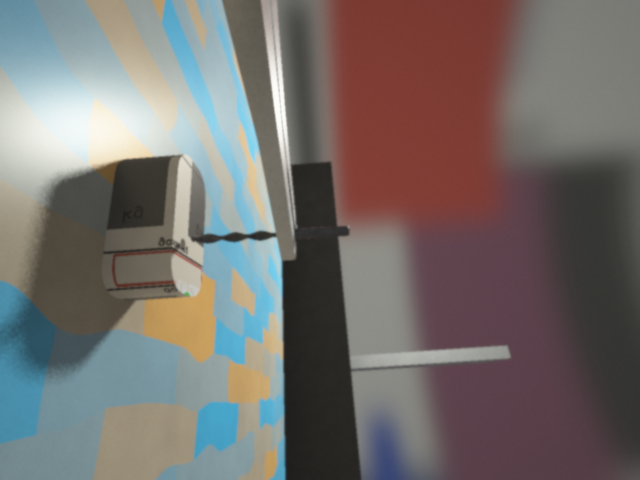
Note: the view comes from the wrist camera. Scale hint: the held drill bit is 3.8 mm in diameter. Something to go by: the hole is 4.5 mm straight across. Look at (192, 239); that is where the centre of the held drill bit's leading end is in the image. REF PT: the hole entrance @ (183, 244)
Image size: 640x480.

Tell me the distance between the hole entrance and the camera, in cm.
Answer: 13.0 cm

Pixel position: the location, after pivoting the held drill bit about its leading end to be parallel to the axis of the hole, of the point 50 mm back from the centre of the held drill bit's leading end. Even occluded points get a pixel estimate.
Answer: (330, 229)

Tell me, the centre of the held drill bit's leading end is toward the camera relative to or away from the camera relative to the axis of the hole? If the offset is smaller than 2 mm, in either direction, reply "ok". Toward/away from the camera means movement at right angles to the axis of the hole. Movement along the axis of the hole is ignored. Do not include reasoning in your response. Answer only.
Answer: ok

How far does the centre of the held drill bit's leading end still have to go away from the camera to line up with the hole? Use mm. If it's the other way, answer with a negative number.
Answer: -0.7

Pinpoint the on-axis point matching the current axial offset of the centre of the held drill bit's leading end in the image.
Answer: (191, 243)

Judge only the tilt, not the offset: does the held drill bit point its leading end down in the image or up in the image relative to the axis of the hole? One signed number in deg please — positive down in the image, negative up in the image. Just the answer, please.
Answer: -1

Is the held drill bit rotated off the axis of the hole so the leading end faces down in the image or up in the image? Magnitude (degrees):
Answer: Up, 1 degree

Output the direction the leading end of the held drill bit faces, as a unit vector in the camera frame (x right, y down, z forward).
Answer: [-1.00, 0.05, -0.01]

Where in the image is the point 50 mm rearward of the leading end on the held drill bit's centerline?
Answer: (330, 231)

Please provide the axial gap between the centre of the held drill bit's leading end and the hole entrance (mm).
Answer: 3.2 mm

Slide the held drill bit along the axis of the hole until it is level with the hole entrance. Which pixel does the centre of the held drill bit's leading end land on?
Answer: (183, 240)

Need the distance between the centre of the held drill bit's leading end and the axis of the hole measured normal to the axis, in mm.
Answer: 1.8 mm
